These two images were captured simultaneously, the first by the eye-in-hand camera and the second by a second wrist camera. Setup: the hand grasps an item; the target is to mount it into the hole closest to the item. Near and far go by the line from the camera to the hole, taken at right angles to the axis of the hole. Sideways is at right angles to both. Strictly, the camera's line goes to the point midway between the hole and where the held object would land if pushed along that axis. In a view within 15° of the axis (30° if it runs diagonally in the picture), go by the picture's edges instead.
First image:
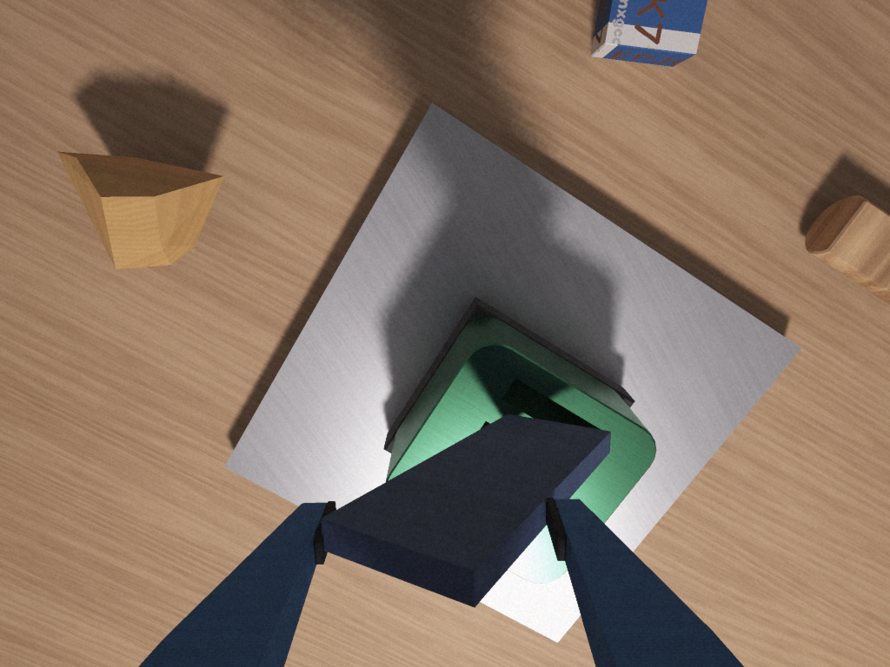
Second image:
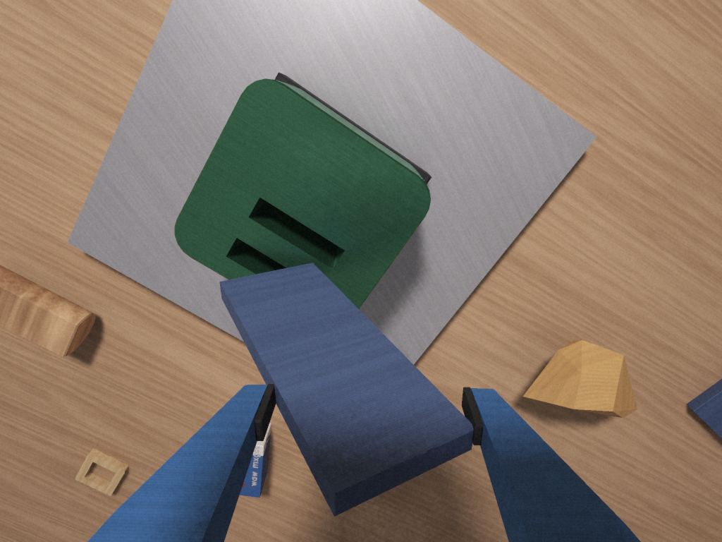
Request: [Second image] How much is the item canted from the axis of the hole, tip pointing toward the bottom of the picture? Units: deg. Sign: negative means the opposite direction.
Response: -8

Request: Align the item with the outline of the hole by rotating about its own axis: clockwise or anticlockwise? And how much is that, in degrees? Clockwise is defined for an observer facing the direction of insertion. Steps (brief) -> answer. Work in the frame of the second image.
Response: Across its tip, its midline runs from (220, 289) to (312, 270)
Matched to the hole, that would run from (225, 264) to (306, 293)
So it's rolled about 33° anticlockwise
Answer: 33° clockwise

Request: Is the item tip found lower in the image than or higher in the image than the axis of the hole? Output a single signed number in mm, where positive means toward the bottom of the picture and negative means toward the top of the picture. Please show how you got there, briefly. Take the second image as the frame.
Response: Tip at (268, 279), hole at (273, 272)
Gap along the axis ≈ 10.8 mm
Pushed straight in, it lands at (275, 269)
Its miss has a component of 2.7 px toward the top of the picture
Scale that way ≈ 2.45 px/mm
Offset = 2.7 / 2.45 = 1.1 mm
Answer: -1.1
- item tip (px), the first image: (556, 432)
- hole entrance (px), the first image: (552, 415)
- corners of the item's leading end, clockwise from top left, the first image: (508, 413), (611, 431), (610, 452), (507, 432)
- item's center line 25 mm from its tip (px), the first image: (527, 454)
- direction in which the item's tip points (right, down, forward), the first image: [0.51, -0.11, 0.85]
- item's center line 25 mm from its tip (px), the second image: (294, 313)
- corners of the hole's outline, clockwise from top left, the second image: (236, 237), (319, 287), (308, 305), (225, 256)
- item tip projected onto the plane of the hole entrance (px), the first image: (550, 418)

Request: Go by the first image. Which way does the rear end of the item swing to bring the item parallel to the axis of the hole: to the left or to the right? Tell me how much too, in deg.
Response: 24° right

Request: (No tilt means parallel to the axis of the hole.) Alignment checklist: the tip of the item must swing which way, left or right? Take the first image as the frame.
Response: left

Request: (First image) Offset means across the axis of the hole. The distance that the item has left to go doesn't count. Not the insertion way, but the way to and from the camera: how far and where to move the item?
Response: 0.7 mm closer to the camera

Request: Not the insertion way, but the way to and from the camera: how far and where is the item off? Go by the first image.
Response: 0.7 mm too far from the camera

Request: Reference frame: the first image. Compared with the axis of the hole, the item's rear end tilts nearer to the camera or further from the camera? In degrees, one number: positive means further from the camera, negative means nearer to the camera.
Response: -21

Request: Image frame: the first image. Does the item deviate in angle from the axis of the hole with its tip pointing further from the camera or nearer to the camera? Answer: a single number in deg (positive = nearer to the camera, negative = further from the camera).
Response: -21
